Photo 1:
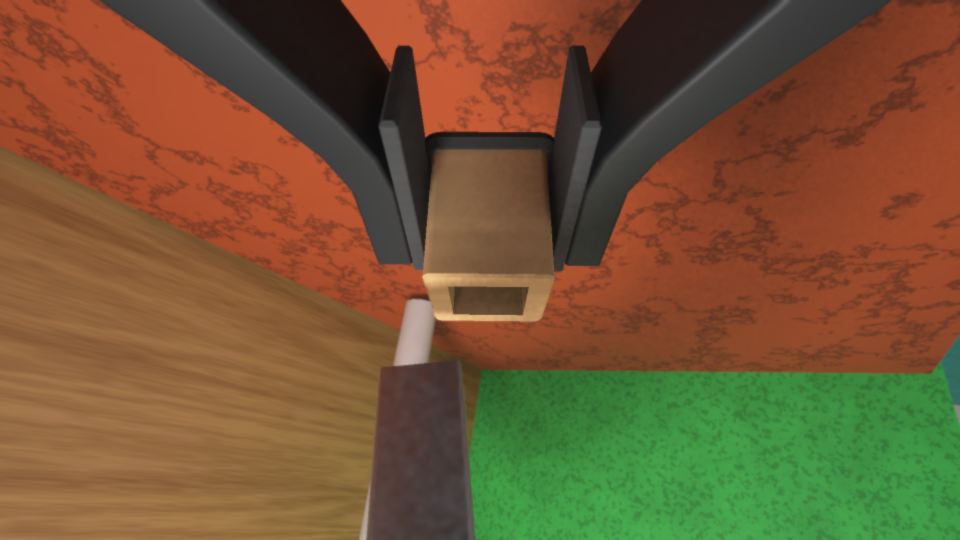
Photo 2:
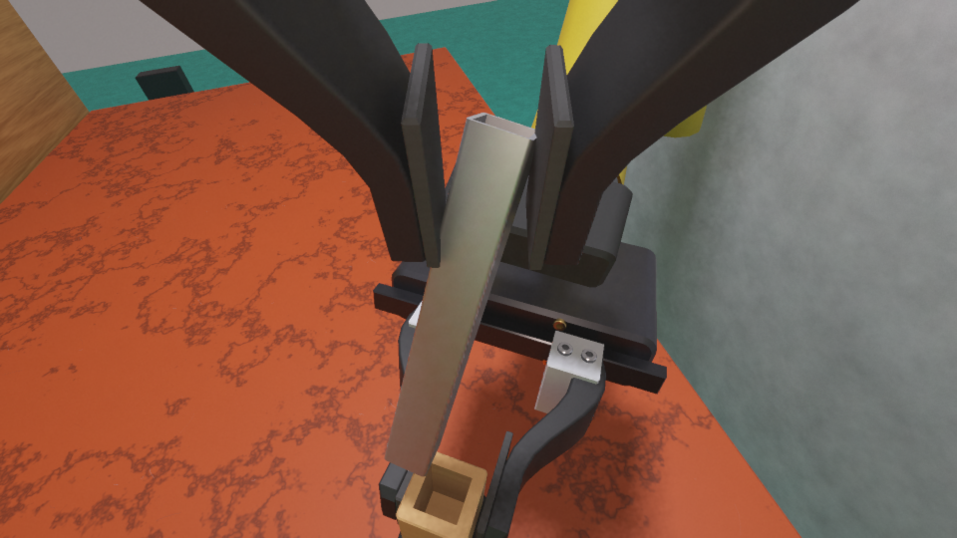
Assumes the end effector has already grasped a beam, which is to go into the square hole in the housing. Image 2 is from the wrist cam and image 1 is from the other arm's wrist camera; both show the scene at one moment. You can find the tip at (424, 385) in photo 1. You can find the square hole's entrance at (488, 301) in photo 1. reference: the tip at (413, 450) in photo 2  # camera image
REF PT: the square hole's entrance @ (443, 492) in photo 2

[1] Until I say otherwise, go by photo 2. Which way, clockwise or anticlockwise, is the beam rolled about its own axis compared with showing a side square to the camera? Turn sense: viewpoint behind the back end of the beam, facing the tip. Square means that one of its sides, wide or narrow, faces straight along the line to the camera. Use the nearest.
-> Clockwise
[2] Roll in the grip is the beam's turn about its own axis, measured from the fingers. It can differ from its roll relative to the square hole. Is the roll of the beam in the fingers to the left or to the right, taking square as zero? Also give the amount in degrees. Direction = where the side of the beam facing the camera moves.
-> Left, 15°
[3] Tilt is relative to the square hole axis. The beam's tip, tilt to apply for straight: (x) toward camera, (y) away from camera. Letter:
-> y
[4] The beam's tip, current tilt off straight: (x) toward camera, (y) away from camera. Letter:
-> x
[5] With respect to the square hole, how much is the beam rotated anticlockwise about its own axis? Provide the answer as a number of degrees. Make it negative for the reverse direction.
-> 0
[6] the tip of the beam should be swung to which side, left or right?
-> right
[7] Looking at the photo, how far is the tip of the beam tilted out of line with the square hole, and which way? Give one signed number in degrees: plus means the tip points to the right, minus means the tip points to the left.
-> -15°
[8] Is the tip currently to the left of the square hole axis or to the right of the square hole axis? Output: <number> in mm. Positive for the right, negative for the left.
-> -6.1
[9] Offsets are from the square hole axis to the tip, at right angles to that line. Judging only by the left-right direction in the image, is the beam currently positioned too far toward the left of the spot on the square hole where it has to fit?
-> Yes
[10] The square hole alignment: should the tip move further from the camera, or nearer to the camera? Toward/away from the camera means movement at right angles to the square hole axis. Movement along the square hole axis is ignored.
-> Nearer
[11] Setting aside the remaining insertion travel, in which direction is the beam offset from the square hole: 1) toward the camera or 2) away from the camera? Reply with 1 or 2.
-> 2
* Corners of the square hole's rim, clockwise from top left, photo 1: (447, 286), (528, 287), (522, 315), (453, 314)
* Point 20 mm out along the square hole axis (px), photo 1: (486, 449)
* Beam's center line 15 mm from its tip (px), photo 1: (425, 512)
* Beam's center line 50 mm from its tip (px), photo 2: (467, 261)
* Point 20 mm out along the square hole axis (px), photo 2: (442, 459)
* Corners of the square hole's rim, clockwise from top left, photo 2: (431, 462), (472, 478), (456, 525), (412, 508)
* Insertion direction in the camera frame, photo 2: [-0.05, 0.71, 0.70]
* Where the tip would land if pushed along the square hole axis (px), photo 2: (415, 471)
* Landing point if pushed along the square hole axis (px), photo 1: (430, 295)
